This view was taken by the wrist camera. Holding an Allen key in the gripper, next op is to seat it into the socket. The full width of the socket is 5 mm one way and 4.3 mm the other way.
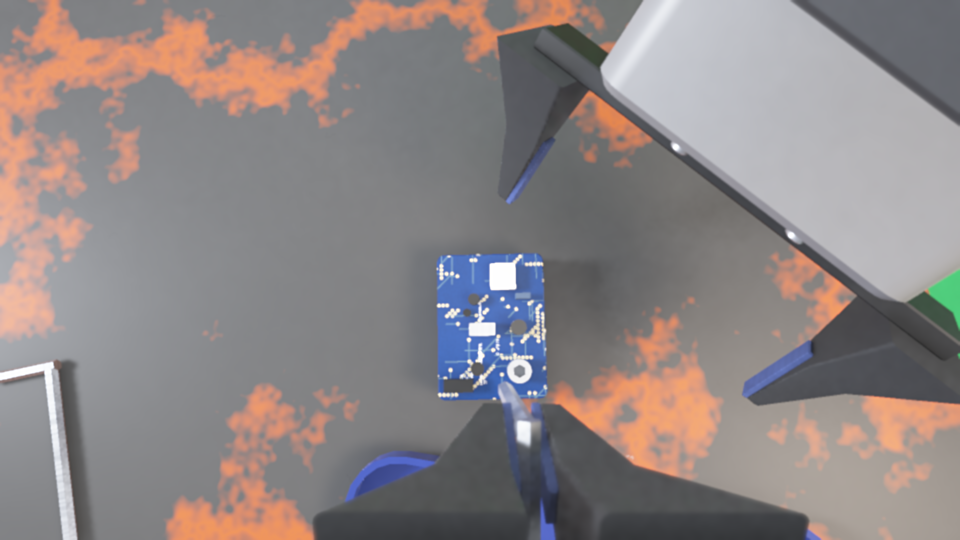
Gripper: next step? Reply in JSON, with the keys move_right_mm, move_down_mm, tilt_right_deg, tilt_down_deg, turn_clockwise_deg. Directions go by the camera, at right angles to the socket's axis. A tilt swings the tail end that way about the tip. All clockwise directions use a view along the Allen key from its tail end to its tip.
{"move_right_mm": 6.2, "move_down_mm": -3.4, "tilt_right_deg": -2, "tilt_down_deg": -1, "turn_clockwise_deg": -2}
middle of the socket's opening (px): [519, 371]
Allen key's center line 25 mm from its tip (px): [510, 399]
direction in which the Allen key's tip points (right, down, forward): [-0.03, 0.11, 0.99]
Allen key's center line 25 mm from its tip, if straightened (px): [507, 398]
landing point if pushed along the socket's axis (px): [502, 380]
